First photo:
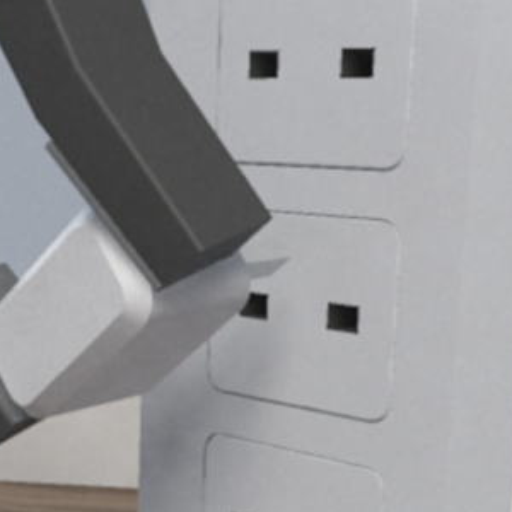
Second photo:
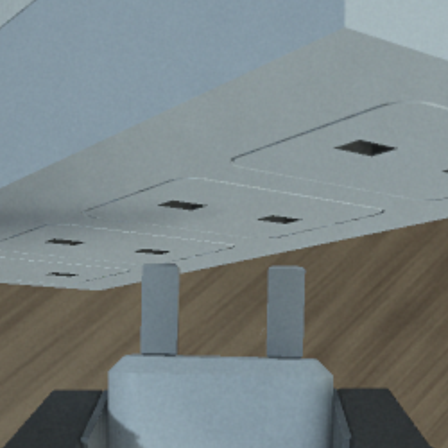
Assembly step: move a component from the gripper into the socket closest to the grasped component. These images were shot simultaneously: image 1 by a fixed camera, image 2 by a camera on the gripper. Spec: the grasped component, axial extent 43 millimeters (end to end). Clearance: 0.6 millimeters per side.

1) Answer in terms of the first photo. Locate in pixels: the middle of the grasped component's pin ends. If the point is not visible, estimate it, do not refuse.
(240, 290)

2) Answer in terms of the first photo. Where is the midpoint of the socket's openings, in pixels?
(296, 311)

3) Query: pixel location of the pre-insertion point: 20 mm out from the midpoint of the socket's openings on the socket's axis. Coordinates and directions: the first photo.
(222, 316)

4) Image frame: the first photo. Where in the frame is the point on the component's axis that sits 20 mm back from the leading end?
(160, 302)

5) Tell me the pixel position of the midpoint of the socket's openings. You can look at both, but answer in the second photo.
(232, 212)

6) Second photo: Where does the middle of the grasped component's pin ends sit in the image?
(223, 265)

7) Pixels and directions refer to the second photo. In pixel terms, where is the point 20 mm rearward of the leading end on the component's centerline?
(221, 379)

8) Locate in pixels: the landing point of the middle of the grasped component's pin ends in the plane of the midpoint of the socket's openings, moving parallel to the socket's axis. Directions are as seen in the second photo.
(223, 206)

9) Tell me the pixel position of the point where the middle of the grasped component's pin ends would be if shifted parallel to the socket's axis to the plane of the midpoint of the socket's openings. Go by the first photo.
(278, 288)

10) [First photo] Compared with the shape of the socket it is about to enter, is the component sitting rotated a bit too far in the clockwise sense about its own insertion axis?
No

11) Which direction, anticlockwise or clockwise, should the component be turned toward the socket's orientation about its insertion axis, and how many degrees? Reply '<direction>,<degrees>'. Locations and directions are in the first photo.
clockwise,38

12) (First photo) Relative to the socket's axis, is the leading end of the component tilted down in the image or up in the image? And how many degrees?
5° up

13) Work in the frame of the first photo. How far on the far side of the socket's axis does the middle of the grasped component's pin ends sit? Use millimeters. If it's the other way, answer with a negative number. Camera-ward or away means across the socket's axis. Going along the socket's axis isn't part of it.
4.3

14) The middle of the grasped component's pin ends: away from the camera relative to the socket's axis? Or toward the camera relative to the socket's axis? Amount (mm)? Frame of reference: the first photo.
4.3 mm away

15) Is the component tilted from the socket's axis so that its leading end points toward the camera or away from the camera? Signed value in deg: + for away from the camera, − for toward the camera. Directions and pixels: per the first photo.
1

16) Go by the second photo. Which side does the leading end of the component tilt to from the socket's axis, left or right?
Right
